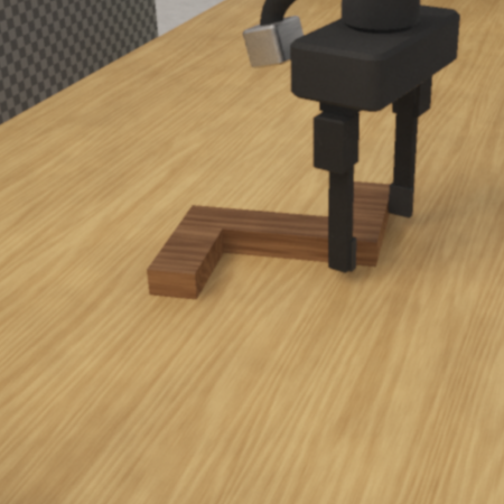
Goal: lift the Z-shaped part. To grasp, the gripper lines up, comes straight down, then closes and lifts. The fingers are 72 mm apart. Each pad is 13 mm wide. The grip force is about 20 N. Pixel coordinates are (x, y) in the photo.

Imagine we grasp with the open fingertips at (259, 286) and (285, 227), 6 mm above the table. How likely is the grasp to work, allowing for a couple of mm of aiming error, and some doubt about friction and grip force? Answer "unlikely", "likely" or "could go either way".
could go either way
